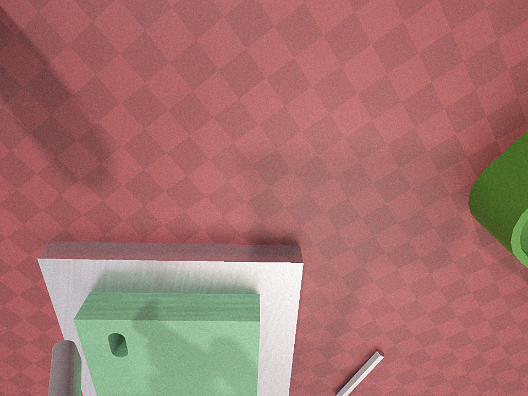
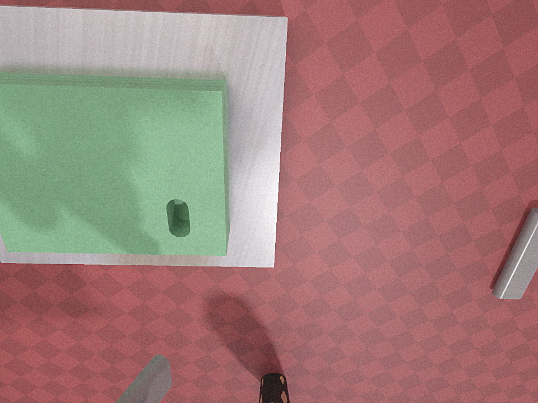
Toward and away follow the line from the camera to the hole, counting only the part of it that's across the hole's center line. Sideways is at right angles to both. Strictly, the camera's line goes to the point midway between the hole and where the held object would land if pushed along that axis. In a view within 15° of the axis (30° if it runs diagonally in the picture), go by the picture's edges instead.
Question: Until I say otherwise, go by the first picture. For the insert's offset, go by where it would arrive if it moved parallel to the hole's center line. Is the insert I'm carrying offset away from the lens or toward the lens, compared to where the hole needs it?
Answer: It's offset toward the lens.

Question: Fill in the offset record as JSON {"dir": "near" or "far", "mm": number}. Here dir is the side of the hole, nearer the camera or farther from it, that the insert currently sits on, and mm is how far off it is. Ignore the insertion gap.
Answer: {"dir": "near", "mm": 25.7}

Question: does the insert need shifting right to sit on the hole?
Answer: yes

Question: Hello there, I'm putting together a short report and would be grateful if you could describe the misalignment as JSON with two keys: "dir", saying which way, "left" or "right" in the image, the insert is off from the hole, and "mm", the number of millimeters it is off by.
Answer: {"dir": "left", "mm": 11.5}

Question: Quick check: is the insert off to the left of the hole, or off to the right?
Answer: It's off to the left.

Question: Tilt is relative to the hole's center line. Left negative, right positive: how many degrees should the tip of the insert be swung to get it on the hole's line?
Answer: 22°
